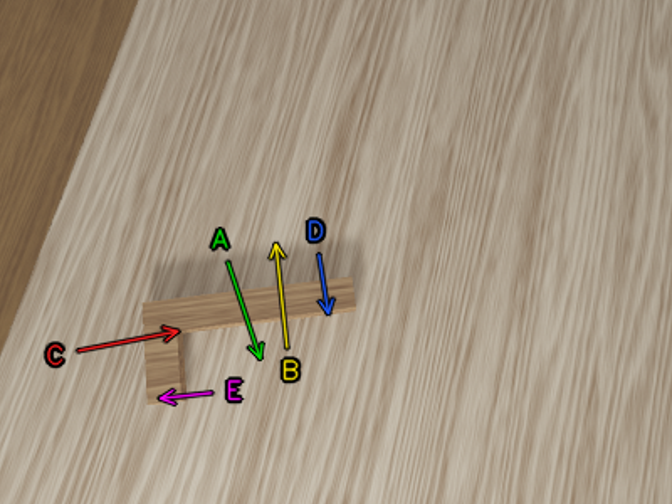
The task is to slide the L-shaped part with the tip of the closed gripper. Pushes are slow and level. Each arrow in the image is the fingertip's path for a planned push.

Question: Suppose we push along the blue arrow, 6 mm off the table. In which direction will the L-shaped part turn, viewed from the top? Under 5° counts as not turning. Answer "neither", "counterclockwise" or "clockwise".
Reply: clockwise
